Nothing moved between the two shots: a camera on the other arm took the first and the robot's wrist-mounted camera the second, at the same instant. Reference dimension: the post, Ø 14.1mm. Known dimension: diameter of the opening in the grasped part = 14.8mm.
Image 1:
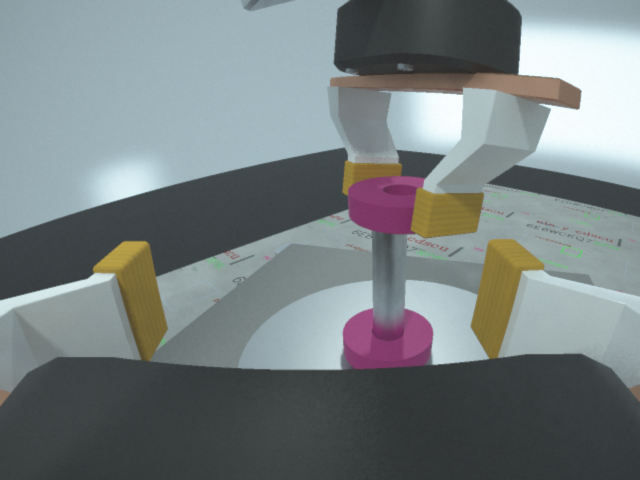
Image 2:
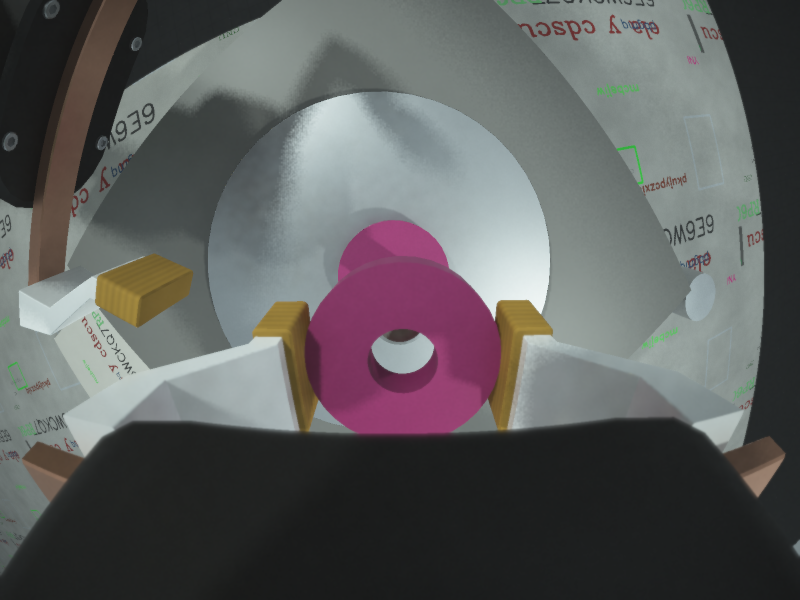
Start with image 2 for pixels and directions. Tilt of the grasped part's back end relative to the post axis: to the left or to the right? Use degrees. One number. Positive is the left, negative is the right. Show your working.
Leading end at (402, 345)
10 mm back along its center line: (402, 362)
If it were straight, that would be at (405, 362)
The difference has a component of 2.3 px to the left
At about 4.78 px/mm, that's 2.3 / 4.78 = 0.5 mm
Its back end leans asin(0.5 / 10) = 3° that way, so its leading end points to the right
Answer: 3

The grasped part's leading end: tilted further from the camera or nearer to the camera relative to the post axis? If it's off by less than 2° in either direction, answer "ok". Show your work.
Leading end at (402, 345)
10 mm back along its center line: (402, 362)
If it were straight, that would be at (405, 362)
The difference has a component of 0.4 px nearer to the camera
At about 4.35 px/mm, that's 0.4 / 4.35 = 0.1 mm
Its back end leans asin(0.1 / 10) = 1° that way, so its leading end points further from the camera
Answer: ok

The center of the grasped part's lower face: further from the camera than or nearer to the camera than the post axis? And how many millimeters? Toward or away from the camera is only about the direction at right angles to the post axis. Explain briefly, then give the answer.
Image 2: leading end at (402, 345), post at (400, 318)
Image 1: leading end at (400, 213), post at (389, 221)
Let g be the gap along the axis, d the offset away from image 2's camera, and s the offset to the right in image 2
s ≈ -0.3 mm
In image 2 it looks 6.3 mm out along the axis: 0.3 g + 0.96 d + 0.01 s = 6.3
In image 1 it looks 3.2 mm out along the axis: 0.94 g + 0.22 d + 0.25 s = 3.2
Solving: g = 2.1 mm, d = 5.9 mm
Answer: Further, 5.9 mm
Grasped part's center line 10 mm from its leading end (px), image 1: (401, 189)
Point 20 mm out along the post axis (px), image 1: (388, 171)
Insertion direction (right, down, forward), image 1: [0.08, 0.93, 0.37]
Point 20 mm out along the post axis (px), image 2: (405, 350)
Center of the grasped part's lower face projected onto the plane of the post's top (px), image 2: (402, 341)
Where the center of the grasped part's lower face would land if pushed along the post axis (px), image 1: (400, 218)

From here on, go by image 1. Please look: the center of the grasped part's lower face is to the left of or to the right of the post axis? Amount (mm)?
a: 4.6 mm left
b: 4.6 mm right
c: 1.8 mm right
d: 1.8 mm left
b

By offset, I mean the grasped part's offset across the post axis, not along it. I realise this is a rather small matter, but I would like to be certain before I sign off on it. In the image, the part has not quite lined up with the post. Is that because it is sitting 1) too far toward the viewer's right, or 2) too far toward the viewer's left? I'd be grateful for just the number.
1

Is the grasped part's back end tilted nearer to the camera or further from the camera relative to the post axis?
Nearer
